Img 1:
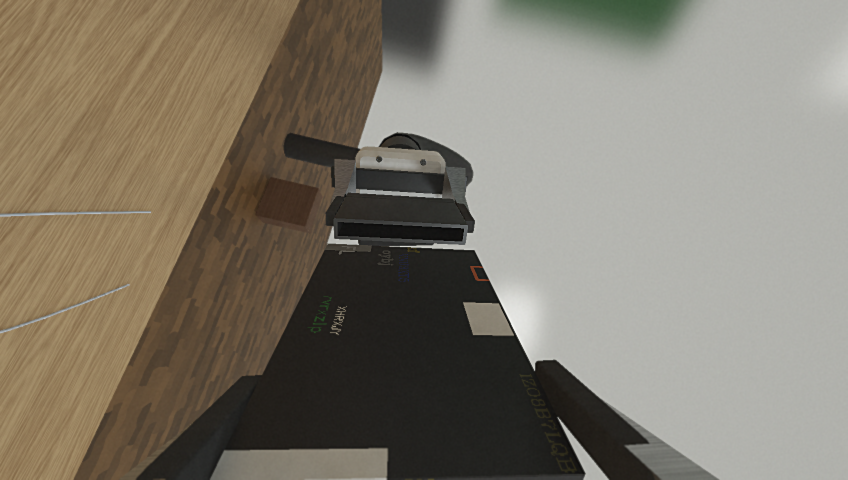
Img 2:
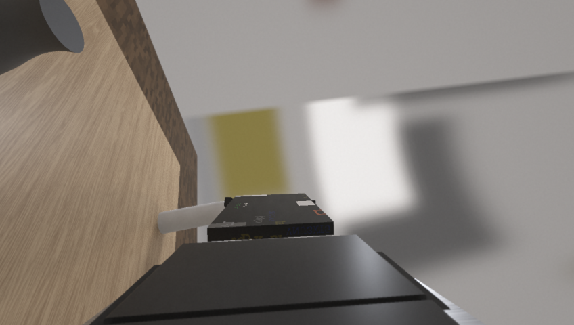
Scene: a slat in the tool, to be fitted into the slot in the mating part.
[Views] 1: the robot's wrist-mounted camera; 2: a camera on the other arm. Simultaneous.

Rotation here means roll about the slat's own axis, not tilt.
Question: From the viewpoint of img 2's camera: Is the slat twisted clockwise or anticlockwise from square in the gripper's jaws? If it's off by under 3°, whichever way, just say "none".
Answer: anticlockwise

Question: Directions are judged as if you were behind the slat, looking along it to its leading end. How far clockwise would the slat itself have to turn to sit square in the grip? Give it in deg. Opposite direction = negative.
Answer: -4
